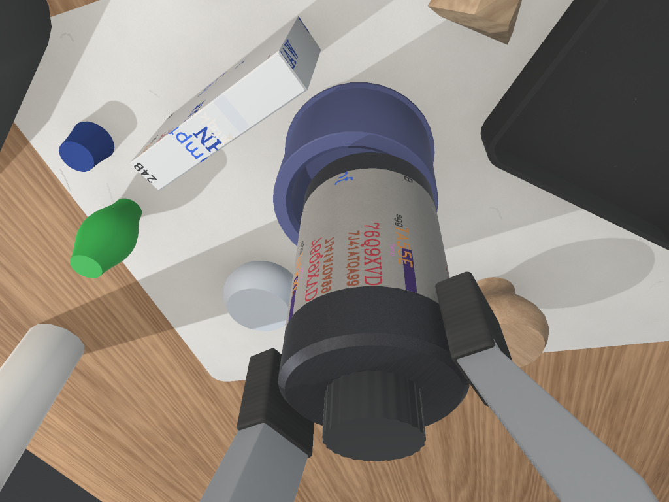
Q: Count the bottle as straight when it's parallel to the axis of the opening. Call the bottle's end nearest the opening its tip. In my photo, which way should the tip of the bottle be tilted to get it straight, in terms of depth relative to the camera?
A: Away from the camera
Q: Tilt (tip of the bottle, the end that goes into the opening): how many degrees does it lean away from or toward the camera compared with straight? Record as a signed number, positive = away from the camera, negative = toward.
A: -3°
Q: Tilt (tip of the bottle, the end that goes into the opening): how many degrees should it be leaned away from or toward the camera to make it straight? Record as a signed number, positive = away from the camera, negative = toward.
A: 3°
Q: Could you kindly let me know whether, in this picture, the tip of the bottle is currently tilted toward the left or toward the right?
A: The tip is tilted toward the left.
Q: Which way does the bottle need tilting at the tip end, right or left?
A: Right
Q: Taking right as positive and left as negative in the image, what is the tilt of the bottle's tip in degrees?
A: -3°
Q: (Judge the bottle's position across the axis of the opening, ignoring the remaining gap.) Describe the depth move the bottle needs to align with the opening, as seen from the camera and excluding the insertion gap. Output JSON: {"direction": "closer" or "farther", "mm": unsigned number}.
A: {"direction": "farther", "mm": 4}
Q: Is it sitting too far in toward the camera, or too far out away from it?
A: Too far in toward the camera
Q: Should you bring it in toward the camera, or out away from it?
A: Out away from it
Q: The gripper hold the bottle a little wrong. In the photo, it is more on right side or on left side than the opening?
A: Right side
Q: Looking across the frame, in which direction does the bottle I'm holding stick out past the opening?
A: To the right.
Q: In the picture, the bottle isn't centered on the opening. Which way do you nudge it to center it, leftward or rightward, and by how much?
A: Leftward, 5 mm
